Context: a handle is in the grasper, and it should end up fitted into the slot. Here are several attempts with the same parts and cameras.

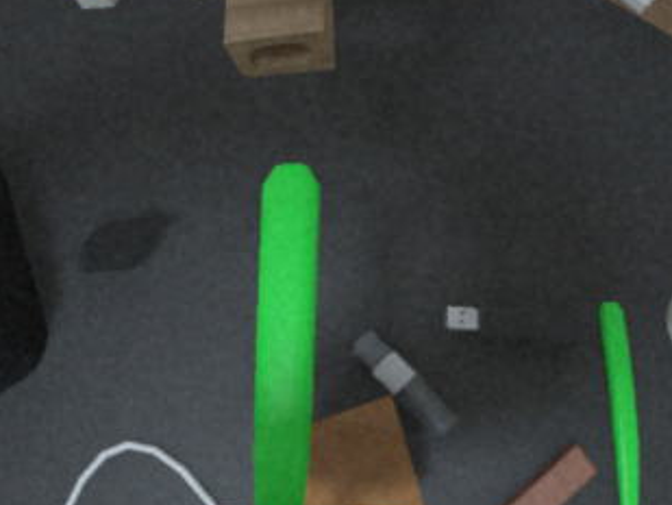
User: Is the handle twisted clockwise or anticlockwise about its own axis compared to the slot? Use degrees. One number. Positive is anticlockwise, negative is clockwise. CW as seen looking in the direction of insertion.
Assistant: -1
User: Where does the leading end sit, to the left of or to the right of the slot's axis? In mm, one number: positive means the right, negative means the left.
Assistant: 1.9
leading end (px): (291, 168)
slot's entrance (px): (281, 55)

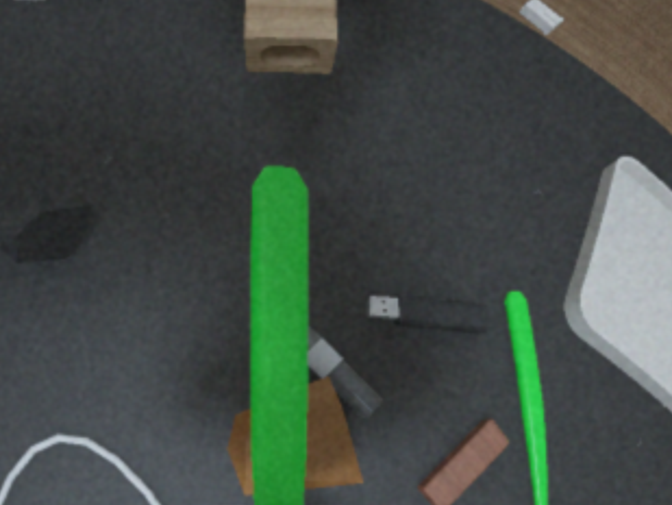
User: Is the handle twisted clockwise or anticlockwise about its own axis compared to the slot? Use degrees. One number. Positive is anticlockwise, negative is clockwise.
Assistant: -16
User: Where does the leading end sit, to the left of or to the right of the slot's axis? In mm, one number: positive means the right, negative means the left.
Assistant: -2.1
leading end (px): (279, 170)
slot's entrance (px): (290, 55)

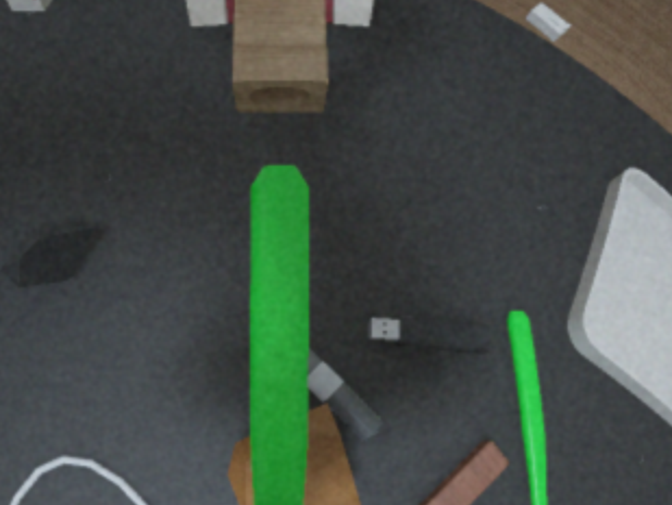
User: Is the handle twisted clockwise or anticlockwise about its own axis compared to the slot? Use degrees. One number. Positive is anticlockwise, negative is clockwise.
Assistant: 0
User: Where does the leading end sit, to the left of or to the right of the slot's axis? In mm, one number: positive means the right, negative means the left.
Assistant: -0.1
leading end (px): (279, 168)
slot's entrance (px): (280, 96)

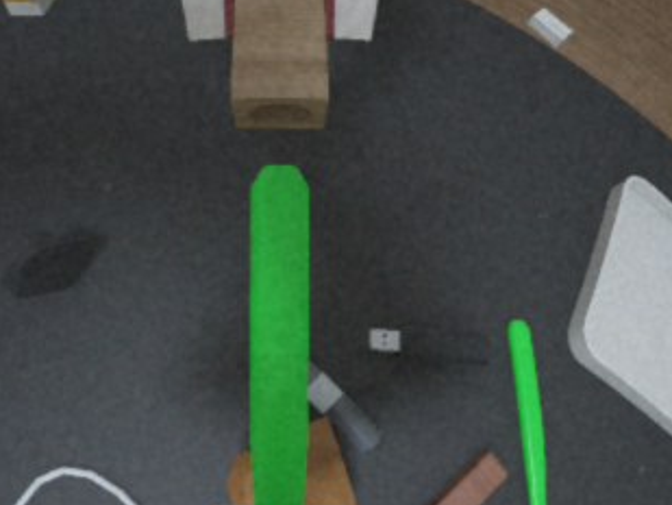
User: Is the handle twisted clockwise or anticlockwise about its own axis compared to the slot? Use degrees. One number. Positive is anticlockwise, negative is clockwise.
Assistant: 0
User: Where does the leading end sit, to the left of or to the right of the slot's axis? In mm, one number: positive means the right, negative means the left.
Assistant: 0.0
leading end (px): (279, 168)
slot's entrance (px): (279, 114)

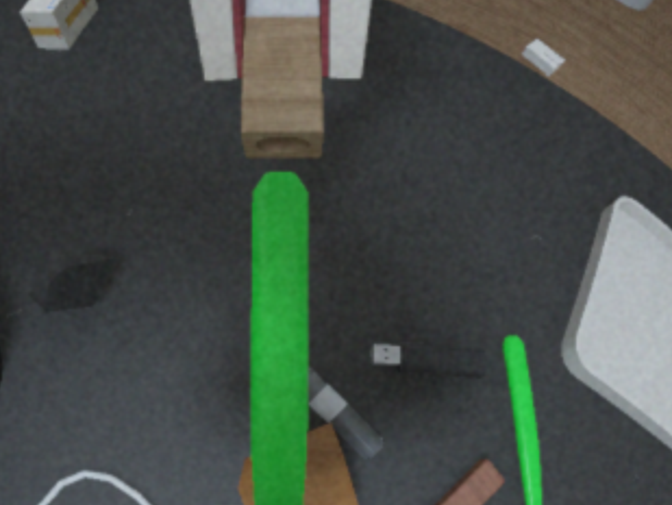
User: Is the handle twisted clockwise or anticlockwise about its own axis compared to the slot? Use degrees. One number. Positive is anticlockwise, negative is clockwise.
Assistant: -2
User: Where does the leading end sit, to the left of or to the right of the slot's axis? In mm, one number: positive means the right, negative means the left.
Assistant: -0.5
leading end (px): (280, 175)
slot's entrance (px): (282, 145)

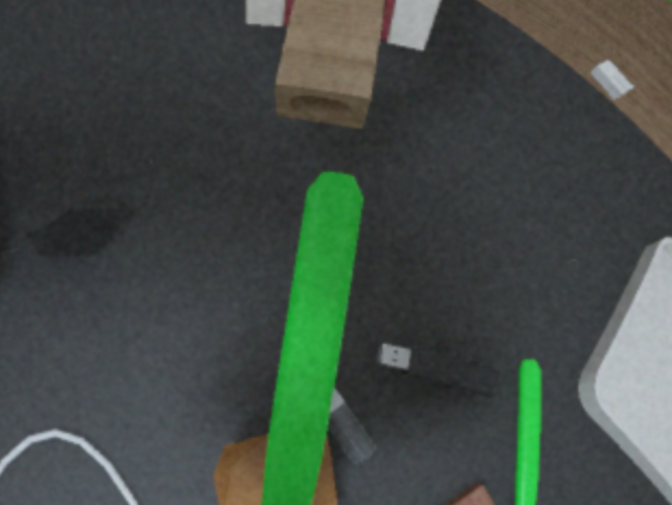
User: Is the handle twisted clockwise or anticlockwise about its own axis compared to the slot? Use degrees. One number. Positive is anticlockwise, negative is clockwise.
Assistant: 4
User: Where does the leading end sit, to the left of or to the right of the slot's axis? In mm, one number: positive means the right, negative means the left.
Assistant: 5.6
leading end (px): (338, 176)
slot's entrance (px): (321, 106)

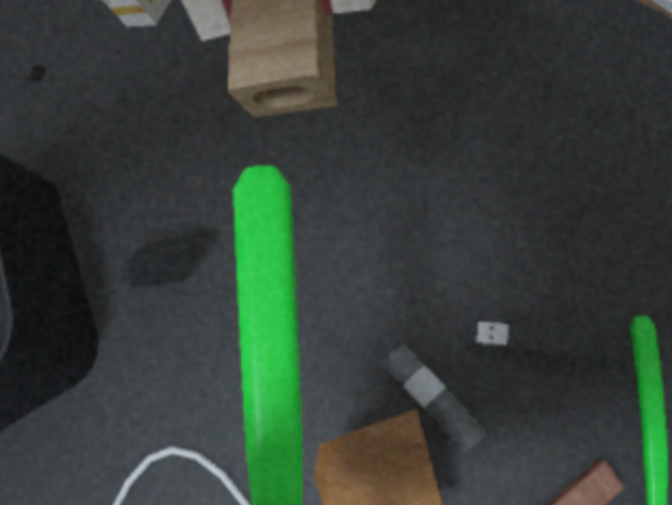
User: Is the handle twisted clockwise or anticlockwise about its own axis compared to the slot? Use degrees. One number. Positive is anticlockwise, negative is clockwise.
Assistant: -20
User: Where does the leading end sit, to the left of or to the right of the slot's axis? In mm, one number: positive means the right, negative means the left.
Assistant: -4.3
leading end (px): (261, 170)
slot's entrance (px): (283, 97)

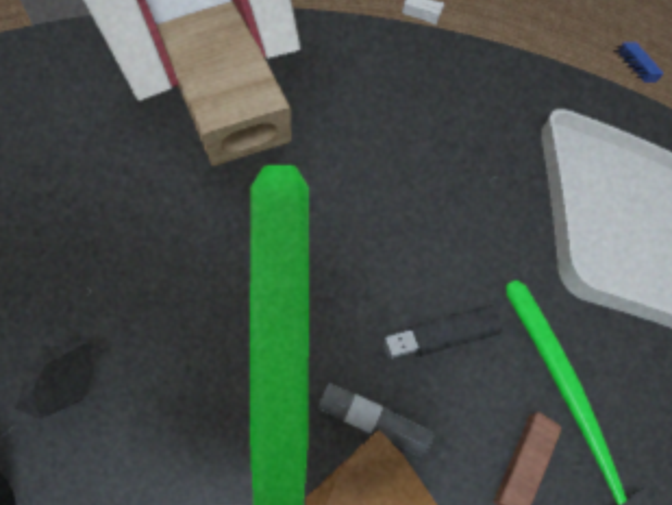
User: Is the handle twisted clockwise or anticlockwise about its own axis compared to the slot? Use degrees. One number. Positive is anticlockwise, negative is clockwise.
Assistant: 0
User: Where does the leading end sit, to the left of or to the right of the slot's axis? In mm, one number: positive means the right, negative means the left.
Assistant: 3.0
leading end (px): (279, 168)
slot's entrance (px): (249, 137)
